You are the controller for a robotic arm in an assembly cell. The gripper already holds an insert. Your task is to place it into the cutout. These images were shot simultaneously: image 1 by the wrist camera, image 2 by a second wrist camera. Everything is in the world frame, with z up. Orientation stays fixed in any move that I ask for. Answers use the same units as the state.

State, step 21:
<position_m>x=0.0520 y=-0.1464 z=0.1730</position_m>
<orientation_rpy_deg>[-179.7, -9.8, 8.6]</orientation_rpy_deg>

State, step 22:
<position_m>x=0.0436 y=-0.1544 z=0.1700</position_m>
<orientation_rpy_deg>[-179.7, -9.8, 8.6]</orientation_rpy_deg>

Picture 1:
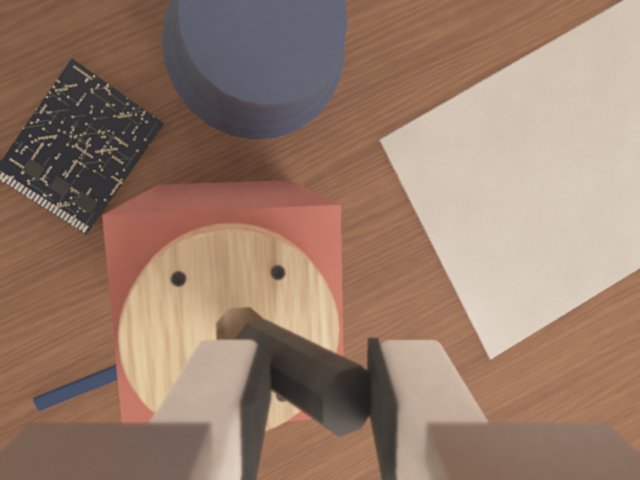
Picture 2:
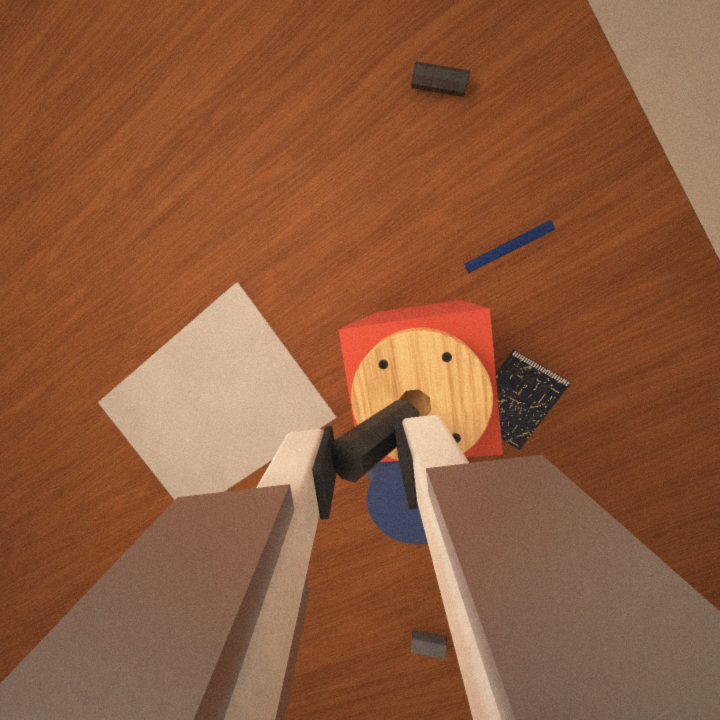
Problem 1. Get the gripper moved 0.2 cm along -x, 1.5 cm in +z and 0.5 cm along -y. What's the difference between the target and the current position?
x=-0.0020 y=-0.0050 z=0.0150
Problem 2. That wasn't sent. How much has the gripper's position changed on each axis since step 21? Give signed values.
x=-0.0084 y=-0.0080 z=-0.0030
